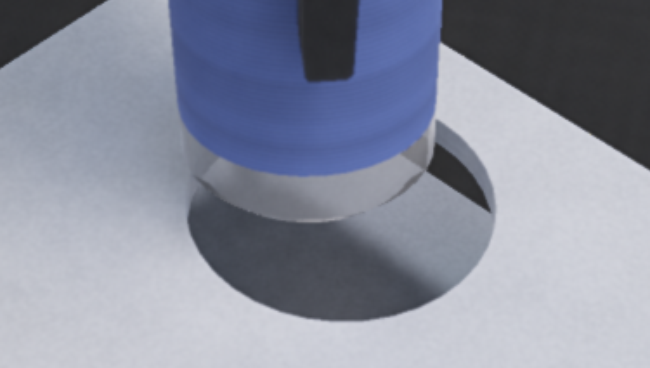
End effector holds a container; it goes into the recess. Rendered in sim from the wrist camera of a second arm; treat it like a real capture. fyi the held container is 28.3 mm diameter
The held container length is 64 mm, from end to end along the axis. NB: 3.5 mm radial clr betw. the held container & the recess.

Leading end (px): x=308, y=152
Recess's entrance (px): x=341, y=200
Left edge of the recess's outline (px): x=185, y=197
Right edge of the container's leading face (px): x=415, y=153
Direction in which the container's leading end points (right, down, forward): [-0.03, 0.70, 0.71]
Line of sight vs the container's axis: 52°
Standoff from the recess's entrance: 0.31 cm
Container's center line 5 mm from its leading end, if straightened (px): x=308, y=120
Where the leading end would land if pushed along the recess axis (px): x=308, y=171
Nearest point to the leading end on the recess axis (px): x=342, y=181
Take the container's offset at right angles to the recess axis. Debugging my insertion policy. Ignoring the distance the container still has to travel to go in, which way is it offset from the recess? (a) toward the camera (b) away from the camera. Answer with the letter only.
b
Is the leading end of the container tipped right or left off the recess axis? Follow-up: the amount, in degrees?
Right, 1°
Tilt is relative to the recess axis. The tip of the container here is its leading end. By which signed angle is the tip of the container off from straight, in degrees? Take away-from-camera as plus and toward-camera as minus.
-8°
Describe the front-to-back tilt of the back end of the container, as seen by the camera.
Leaning away from the camera
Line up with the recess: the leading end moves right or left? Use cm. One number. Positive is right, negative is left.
0.38
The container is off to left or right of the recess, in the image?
Left
